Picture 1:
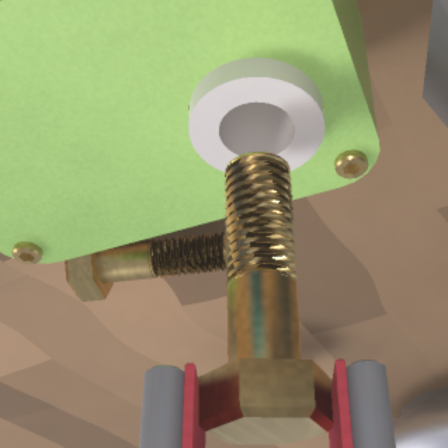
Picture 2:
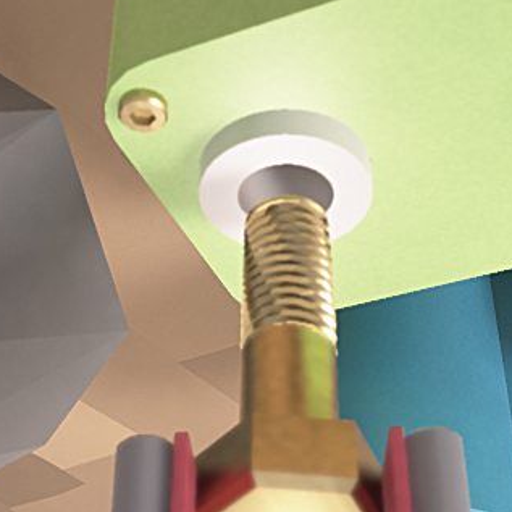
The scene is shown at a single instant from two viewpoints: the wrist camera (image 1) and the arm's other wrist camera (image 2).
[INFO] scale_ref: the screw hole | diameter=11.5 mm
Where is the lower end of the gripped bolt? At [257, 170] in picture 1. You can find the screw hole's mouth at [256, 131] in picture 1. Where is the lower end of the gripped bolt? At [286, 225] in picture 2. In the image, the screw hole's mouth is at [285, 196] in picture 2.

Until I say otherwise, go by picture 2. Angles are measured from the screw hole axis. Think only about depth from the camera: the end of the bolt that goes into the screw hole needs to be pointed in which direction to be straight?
Toward the camera
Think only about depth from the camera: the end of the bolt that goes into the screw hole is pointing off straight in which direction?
Away from the camera
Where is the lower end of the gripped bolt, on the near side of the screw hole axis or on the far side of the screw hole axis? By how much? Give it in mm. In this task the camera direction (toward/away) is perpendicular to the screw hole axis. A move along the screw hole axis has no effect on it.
2 mm to the near side
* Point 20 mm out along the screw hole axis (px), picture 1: [259, 238]
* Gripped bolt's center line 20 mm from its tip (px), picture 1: [262, 292]
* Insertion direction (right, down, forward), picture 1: [-0.03, -0.86, 0.52]
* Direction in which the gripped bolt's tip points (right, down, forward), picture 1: [-0.04, -0.92, 0.39]
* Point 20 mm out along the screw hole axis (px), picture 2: [289, 339]
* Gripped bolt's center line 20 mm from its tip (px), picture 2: [288, 362]
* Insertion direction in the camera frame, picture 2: [-0.03, -0.86, 0.52]
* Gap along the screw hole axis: 6 mm
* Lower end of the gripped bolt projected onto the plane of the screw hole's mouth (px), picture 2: [285, 185]
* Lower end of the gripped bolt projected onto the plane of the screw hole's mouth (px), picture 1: [257, 141]
